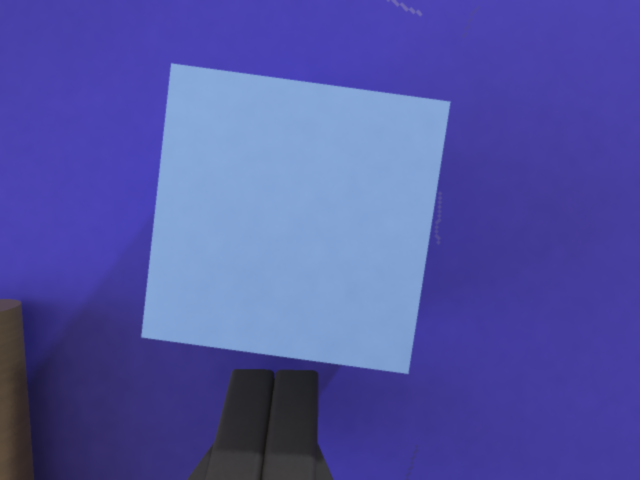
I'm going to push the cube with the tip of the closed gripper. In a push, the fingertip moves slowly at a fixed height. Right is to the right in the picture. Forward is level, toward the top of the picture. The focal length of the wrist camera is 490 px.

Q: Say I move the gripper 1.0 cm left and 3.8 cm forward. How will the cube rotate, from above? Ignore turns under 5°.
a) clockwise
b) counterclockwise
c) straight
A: a
